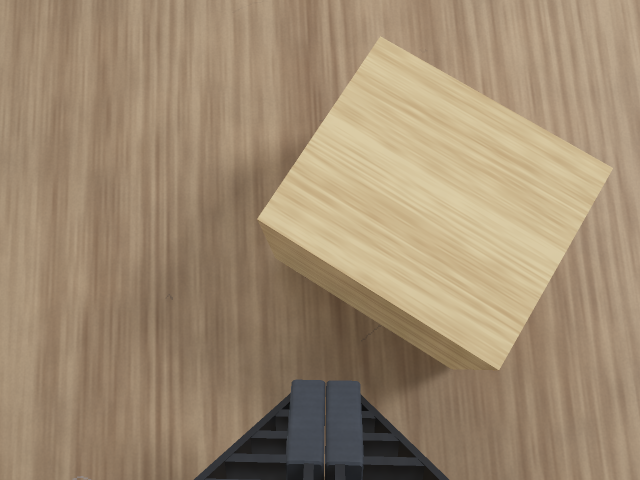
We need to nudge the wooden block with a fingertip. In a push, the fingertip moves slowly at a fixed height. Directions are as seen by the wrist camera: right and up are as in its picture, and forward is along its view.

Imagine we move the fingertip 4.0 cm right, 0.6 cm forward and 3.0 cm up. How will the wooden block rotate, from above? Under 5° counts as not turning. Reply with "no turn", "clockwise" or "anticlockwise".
anticlockwise

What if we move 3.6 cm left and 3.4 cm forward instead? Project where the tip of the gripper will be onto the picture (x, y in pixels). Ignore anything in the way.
(207, 363)
